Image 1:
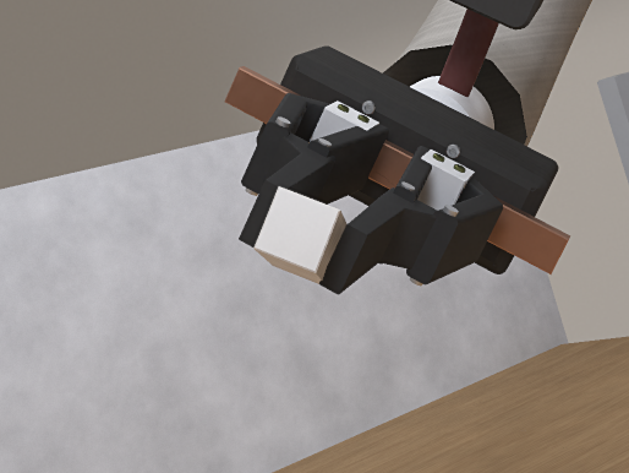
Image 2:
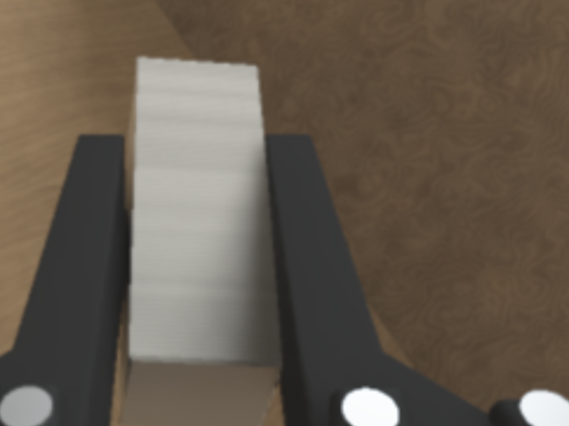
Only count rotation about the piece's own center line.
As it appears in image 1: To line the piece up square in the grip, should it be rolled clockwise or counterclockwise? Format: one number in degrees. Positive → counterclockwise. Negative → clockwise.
-7.4
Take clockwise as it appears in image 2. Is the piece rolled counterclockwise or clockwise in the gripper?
clockwise
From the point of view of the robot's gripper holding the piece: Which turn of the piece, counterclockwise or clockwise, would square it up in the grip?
counterclockwise
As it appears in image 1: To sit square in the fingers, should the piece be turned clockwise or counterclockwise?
clockwise
